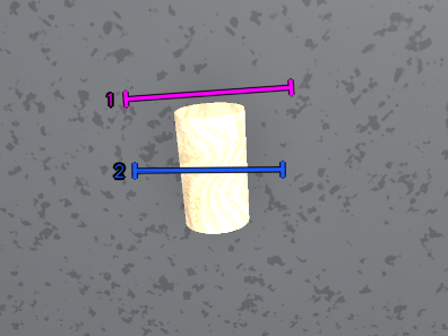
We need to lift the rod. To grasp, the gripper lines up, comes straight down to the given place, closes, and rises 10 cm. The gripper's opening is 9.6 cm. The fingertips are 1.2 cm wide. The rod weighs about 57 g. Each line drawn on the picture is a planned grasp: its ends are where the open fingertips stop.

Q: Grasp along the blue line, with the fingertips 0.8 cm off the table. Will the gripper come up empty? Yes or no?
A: No
